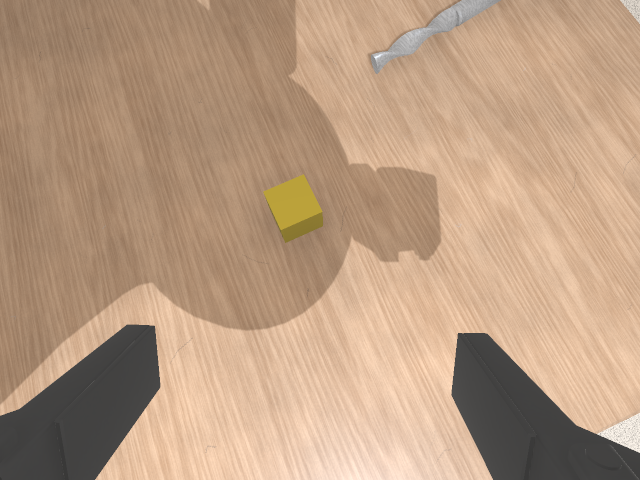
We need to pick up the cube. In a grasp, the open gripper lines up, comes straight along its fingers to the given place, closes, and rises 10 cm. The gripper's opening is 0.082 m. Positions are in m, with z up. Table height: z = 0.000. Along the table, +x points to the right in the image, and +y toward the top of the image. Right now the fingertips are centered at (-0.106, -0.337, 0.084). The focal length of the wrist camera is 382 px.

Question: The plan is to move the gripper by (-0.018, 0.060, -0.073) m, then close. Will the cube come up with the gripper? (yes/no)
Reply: no

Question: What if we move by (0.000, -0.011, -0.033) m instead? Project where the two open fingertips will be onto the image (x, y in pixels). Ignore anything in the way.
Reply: (194, 387) and (426, 393)

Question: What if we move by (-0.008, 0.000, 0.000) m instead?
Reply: (130, 356) and (425, 364)

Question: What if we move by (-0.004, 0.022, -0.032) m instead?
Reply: (191, 294) and (410, 299)

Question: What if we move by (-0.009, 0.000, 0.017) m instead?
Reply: (91, 357) and (440, 366)
